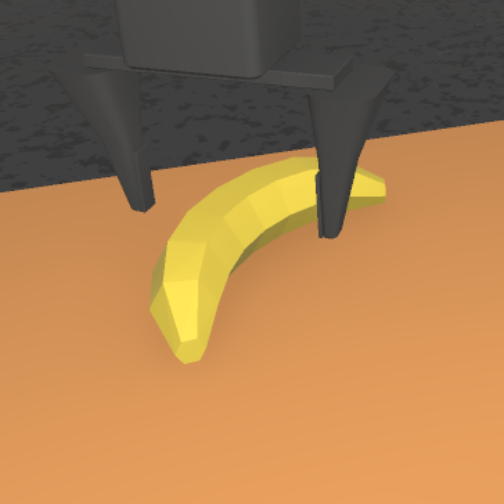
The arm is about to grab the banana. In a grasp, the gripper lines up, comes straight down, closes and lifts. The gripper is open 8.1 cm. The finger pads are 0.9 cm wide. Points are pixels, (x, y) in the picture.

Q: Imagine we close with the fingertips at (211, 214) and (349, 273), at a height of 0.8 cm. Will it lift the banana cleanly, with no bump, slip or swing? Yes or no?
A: Yes
